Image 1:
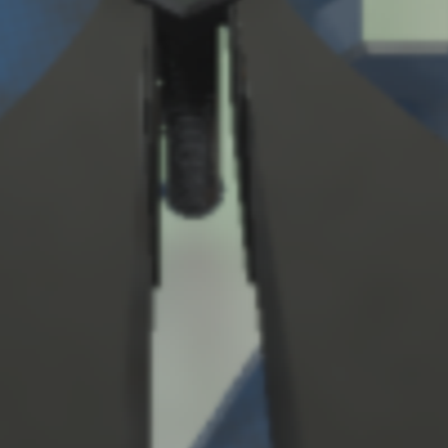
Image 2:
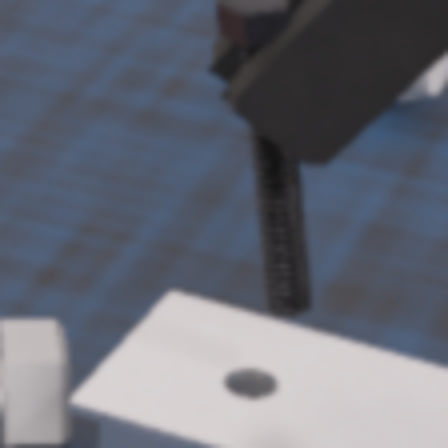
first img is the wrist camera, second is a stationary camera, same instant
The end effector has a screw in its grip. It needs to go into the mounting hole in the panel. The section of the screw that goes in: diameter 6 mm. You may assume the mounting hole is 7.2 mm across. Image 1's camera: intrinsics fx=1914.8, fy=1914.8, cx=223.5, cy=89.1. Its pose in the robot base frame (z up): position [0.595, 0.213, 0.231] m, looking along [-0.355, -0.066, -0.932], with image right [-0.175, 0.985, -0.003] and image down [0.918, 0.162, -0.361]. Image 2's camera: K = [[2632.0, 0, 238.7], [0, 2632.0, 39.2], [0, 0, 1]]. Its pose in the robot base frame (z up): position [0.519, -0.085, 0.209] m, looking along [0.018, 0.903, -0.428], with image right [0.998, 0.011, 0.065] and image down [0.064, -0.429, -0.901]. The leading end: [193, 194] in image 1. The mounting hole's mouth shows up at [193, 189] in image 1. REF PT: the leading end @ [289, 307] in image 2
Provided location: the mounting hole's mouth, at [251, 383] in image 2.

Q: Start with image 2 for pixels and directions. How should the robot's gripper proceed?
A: Swing the screw's rear end 9° right, pivoting on its leading end. Shift the screw 4.1 mm left and 1.2 mm to the near side. Then guide it straight in.
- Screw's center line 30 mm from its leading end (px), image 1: [189, 46]
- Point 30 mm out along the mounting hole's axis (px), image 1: [187, 92]
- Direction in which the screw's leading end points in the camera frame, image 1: [0.00, 0.50, 0.87]
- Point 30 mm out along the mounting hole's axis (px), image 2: [267, 175]
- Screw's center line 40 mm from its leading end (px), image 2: [262, 22]
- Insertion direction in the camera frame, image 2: [-0.07, 0.90, 0.43]
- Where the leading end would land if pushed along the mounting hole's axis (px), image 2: [283, 381]
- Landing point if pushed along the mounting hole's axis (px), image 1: [195, 225]
